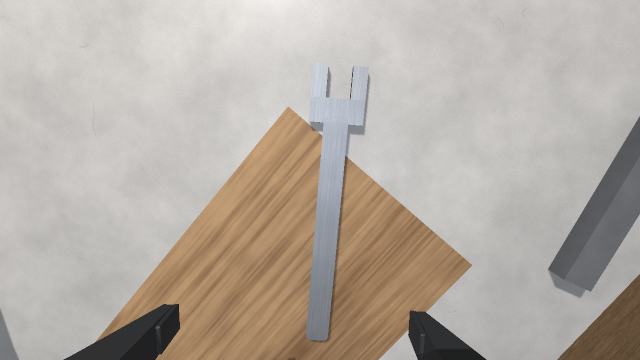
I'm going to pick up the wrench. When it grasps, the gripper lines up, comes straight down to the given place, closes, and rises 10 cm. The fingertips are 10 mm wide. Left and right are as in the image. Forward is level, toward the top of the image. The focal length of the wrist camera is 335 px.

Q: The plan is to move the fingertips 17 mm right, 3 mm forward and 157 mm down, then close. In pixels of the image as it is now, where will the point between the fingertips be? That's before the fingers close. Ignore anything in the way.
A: [332, 207]

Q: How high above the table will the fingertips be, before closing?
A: 3 mm

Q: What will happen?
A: It's held firmly, and lifts cleanly.

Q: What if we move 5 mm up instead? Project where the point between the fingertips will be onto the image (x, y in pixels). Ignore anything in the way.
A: [292, 327]

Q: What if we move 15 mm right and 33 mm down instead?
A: [334, 278]

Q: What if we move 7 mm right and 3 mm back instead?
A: [314, 326]

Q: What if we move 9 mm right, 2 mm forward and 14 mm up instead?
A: [316, 338]
